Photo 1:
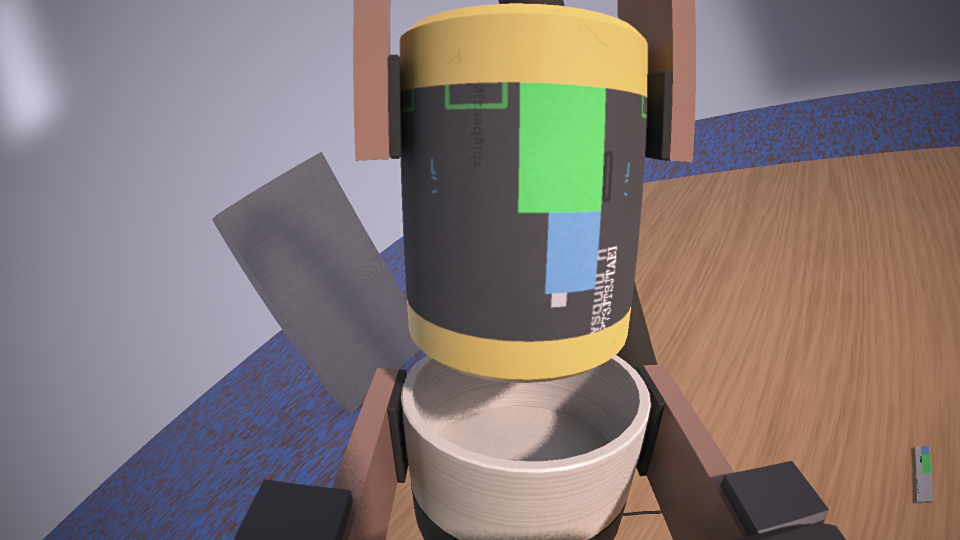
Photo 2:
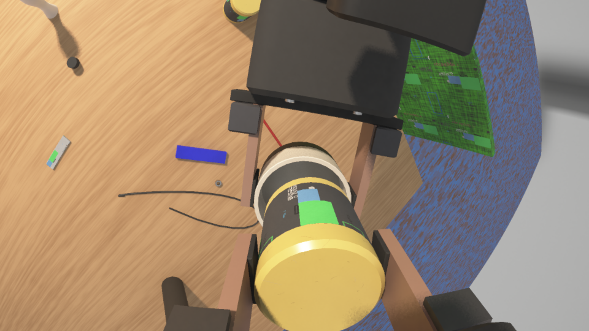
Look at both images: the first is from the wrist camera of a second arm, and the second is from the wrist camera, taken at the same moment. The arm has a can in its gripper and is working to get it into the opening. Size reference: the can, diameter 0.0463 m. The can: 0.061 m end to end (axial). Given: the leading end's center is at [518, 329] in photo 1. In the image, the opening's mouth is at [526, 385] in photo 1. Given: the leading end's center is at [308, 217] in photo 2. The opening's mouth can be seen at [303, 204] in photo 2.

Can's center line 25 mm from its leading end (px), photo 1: [521, 214]
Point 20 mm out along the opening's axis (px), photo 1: [530, 304]
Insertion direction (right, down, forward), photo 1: [0.00, 0.95, 0.31]
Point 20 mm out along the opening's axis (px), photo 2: [305, 220]
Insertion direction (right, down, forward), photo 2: [-0.03, -0.29, 0.96]
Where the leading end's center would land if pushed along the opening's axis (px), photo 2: [306, 206]
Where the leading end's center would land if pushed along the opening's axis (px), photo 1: [515, 383]
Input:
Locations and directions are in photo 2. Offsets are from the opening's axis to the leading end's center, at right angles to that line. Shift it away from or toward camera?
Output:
Toward
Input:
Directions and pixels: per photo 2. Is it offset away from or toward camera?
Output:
Away
